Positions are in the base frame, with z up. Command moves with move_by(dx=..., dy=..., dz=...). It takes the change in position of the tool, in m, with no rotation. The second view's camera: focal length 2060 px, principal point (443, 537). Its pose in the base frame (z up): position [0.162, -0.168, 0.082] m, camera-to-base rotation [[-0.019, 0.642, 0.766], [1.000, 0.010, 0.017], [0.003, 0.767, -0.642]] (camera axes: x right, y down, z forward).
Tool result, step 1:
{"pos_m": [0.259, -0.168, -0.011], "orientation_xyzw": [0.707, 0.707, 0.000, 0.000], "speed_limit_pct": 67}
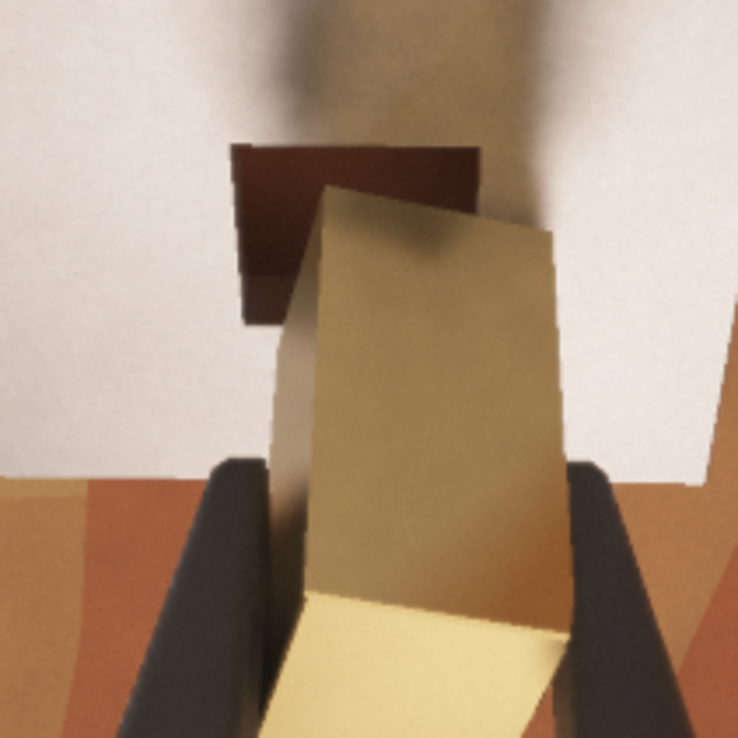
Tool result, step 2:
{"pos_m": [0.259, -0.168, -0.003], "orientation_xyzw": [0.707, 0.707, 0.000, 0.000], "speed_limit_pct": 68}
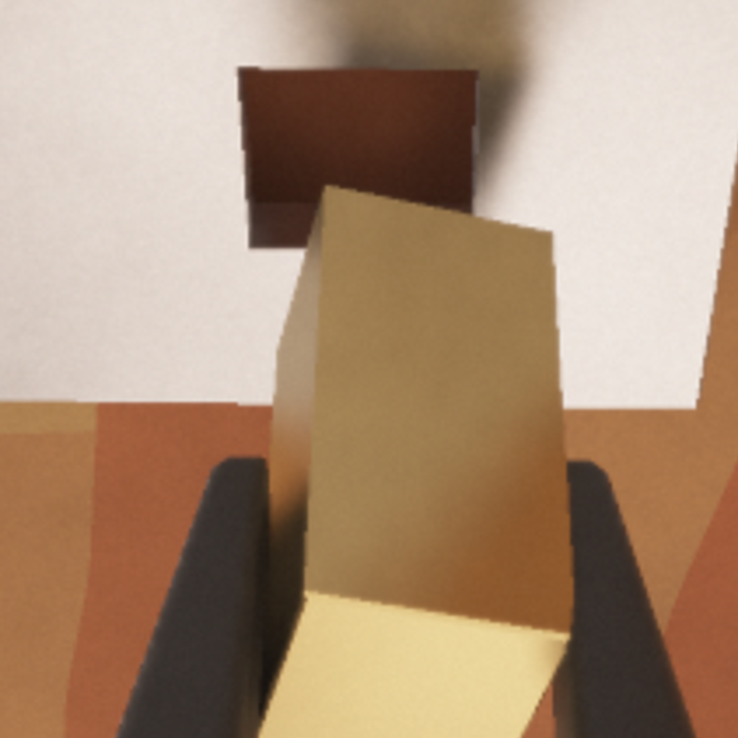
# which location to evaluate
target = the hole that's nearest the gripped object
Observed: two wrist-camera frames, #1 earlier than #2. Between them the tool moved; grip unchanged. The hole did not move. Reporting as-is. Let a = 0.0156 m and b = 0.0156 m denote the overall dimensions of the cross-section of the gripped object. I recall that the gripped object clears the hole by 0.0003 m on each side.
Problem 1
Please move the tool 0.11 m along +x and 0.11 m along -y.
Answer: move_by(dx=0.110, dy=-0.110, dz=0.000)
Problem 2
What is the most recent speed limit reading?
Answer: 68%
